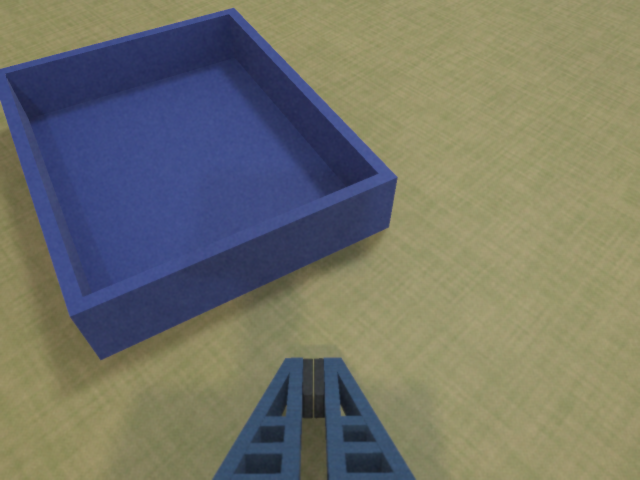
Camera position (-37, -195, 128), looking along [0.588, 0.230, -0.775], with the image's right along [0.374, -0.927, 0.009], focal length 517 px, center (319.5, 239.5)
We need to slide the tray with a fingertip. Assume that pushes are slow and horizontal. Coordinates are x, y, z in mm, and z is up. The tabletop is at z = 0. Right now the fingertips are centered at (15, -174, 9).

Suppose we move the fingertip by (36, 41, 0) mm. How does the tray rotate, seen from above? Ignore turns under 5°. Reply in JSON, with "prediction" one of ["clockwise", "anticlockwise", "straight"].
{"prediction": "straight"}

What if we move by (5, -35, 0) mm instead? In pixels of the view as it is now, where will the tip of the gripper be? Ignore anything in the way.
(457, 406)
